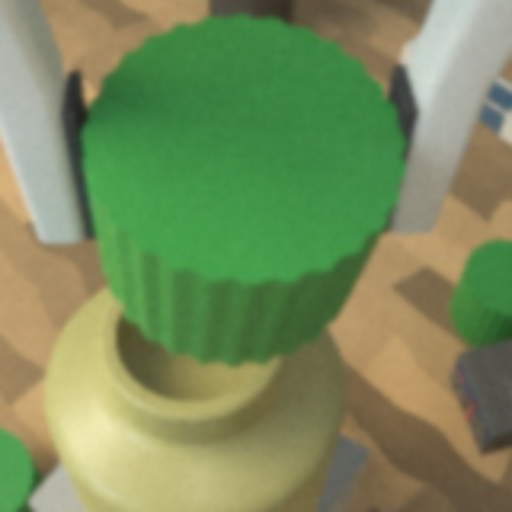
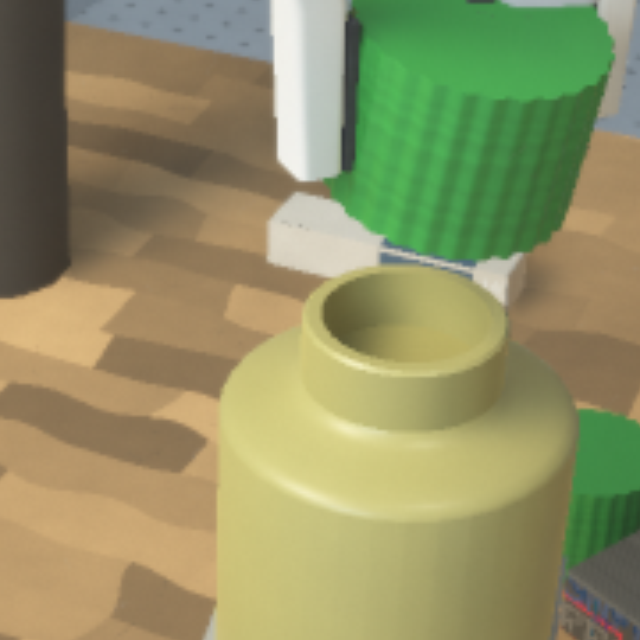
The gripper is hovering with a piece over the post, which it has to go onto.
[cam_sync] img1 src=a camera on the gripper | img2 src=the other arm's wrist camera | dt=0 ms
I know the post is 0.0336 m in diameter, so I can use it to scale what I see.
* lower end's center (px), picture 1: (230, 243)
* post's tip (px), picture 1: (192, 332)
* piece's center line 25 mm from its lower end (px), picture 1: (243, 155)
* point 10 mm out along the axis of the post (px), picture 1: (190, 300)
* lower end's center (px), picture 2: (444, 178)
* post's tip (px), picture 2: (406, 315)
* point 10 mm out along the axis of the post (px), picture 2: (410, 261)
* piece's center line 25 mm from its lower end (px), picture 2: (478, 47)
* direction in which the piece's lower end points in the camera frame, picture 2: [-0.12, 0.80, 0.59]
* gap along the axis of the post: 22 mm
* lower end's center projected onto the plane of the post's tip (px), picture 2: (435, 300)
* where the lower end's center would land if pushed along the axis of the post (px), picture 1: (229, 321)

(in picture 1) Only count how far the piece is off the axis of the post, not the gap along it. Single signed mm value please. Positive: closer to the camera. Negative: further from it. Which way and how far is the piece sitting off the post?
-2

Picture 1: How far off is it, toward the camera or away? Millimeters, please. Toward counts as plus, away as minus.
-2 mm

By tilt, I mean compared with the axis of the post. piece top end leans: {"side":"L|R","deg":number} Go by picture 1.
{"side":"R","deg":3}

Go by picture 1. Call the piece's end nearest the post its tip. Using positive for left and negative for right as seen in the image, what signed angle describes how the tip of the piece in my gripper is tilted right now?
3°

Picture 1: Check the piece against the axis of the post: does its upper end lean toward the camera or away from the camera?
toward

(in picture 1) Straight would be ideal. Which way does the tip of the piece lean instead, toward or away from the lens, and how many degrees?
Away from the lens, 11°
